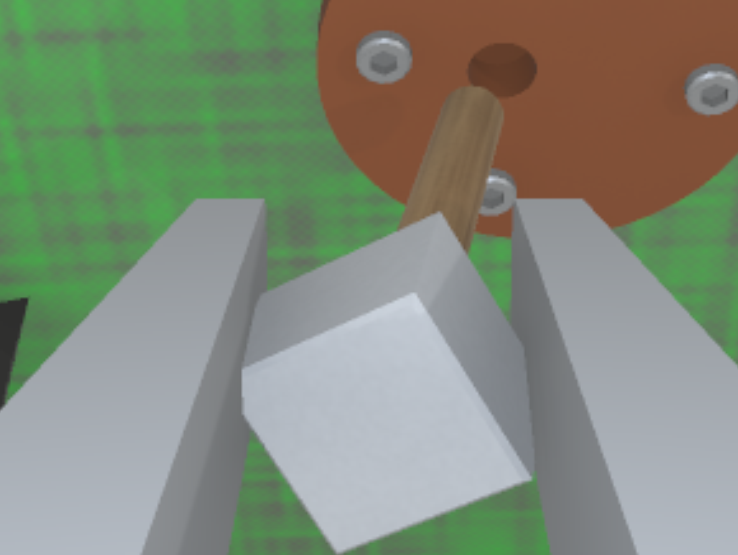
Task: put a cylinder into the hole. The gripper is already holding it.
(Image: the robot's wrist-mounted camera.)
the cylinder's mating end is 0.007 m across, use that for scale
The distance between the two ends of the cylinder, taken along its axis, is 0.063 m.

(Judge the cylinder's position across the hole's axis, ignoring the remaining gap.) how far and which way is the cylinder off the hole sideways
3.7 mm left

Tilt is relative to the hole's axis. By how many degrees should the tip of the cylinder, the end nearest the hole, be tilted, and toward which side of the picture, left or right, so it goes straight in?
8° to the left

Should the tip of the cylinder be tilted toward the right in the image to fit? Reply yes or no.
no

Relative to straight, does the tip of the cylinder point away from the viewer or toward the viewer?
away
